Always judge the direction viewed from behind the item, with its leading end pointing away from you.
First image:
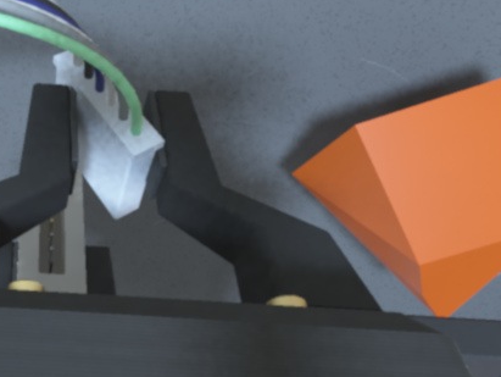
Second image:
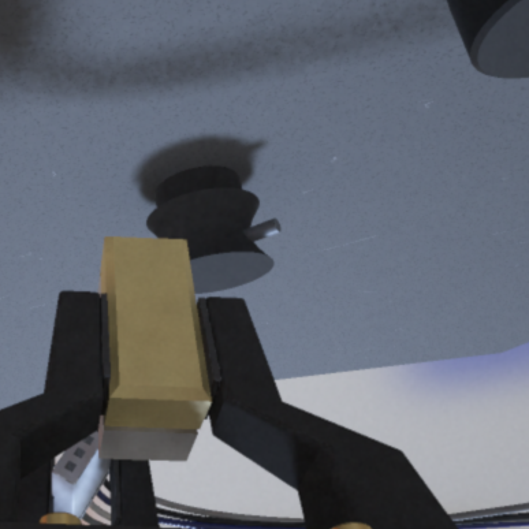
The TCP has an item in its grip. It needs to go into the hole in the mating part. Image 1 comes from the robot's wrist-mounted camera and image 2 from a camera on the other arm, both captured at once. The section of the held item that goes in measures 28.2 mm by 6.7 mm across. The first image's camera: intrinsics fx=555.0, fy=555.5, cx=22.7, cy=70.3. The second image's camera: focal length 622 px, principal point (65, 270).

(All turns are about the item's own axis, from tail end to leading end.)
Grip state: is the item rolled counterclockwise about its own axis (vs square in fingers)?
Yes
